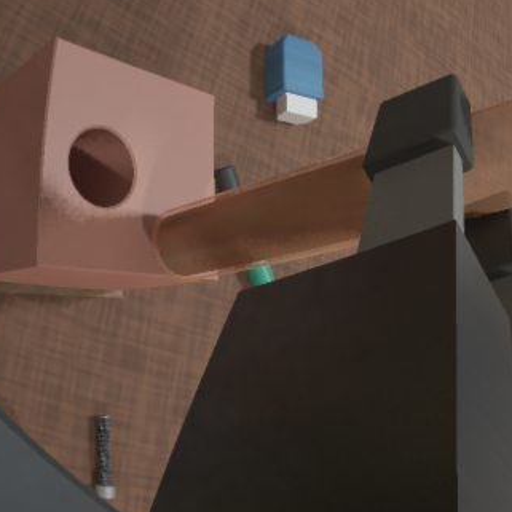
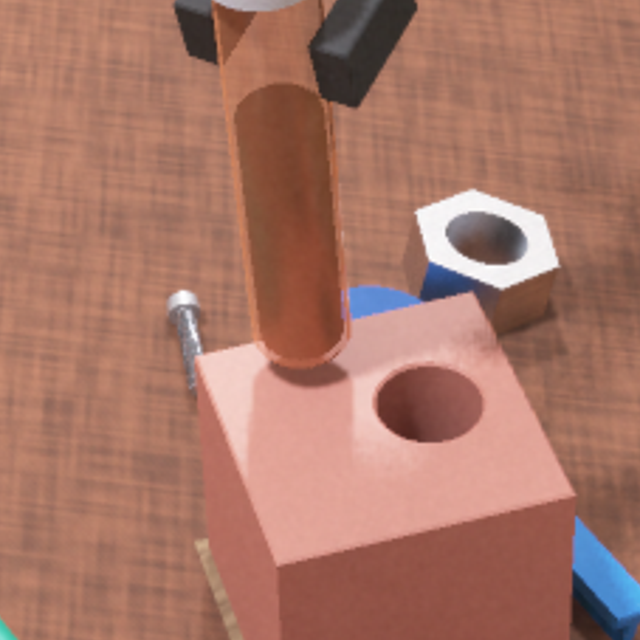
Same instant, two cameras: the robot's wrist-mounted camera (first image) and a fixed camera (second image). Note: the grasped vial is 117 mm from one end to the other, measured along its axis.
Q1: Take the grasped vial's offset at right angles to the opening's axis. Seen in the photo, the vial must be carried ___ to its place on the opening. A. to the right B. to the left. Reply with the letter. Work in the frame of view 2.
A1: A
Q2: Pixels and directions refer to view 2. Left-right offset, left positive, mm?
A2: 25.4 mm
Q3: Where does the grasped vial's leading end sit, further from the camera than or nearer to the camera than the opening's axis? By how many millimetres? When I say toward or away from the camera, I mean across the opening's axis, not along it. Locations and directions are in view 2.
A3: 13.4 mm further
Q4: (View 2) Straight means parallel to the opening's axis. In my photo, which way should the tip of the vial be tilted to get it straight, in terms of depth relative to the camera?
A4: Toward the camera
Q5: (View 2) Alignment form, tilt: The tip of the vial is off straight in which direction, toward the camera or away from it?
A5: The tip is off straight by 4° away from the camera.
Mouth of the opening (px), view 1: [103, 166]
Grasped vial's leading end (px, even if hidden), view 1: [177, 246]
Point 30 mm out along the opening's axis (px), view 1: [166, 141]
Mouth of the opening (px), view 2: [429, 401]
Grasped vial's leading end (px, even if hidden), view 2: [302, 334]
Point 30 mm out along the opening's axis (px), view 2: [429, 297]
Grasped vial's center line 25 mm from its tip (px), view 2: [293, 253]
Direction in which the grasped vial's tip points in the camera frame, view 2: [0.19, 0.65, 0.74]
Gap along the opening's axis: 7.0 mm
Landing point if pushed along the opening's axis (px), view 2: [303, 357]
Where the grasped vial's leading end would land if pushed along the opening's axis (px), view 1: [162, 248]
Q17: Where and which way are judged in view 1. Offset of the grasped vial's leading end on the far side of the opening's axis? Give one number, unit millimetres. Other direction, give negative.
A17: 12.2
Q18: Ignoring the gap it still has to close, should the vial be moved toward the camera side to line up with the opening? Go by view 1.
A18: Yes
